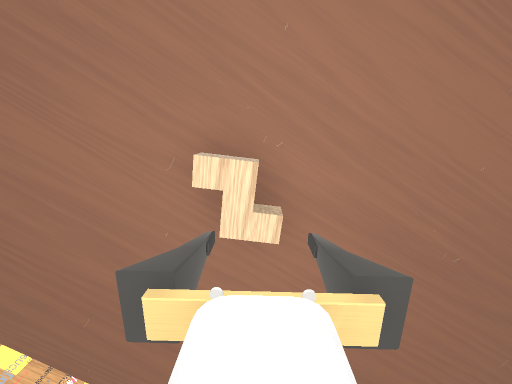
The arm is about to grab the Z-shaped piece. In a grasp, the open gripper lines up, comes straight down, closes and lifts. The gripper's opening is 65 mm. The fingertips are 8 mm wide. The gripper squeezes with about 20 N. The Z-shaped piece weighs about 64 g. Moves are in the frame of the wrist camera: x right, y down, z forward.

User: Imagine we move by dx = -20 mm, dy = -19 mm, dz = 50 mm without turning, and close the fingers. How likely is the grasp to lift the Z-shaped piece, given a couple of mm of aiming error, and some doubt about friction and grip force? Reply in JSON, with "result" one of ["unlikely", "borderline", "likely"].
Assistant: {"result": "borderline"}
